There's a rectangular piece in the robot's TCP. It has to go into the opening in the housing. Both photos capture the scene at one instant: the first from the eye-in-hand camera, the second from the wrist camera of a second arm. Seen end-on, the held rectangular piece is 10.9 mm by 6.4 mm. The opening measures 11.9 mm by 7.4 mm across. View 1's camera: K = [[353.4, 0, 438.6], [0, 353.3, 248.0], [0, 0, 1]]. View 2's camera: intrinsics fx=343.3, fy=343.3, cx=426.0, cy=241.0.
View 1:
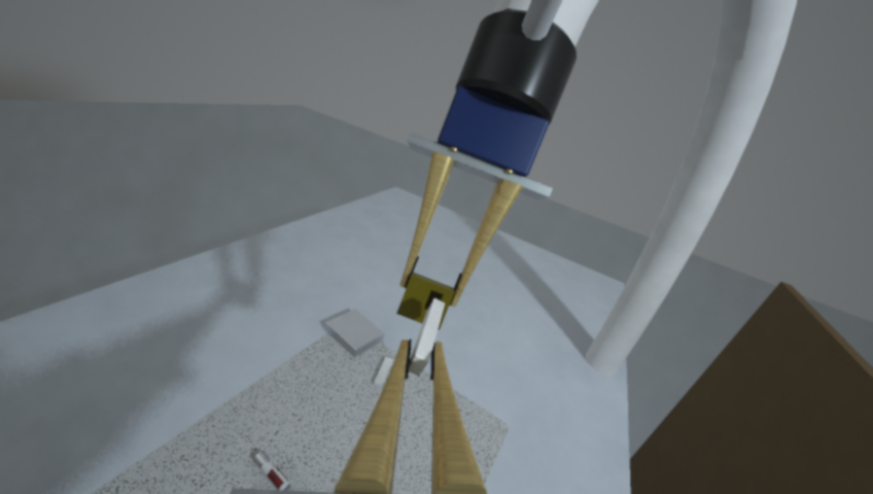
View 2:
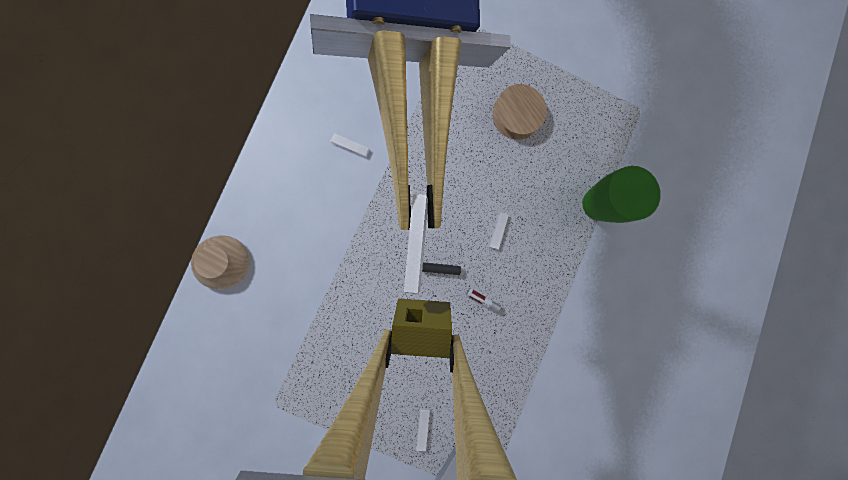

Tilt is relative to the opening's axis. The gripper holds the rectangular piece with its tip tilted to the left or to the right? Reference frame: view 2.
The tip is tilted to the left.

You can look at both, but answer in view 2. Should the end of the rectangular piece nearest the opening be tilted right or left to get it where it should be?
right

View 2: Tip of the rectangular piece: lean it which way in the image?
Right

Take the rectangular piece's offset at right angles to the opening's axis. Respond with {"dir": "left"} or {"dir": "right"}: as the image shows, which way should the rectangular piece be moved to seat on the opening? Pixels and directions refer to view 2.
{"dir": "right"}

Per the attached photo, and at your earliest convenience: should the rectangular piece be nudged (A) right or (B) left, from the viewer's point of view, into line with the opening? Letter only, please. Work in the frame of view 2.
A

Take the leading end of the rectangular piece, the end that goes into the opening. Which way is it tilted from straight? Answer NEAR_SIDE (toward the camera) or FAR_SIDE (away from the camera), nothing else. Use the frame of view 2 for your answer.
NEAR_SIDE
